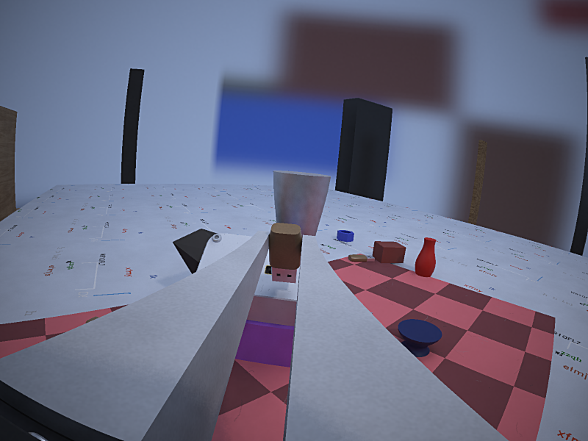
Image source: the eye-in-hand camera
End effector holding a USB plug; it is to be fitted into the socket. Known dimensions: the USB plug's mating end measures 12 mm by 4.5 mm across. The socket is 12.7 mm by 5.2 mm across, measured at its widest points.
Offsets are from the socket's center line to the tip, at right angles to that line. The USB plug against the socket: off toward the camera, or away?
toward the camera

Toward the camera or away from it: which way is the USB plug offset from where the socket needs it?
Toward

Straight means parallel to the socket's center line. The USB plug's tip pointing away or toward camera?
toward

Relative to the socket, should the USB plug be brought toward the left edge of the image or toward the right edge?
It should be brought toward the left edge.
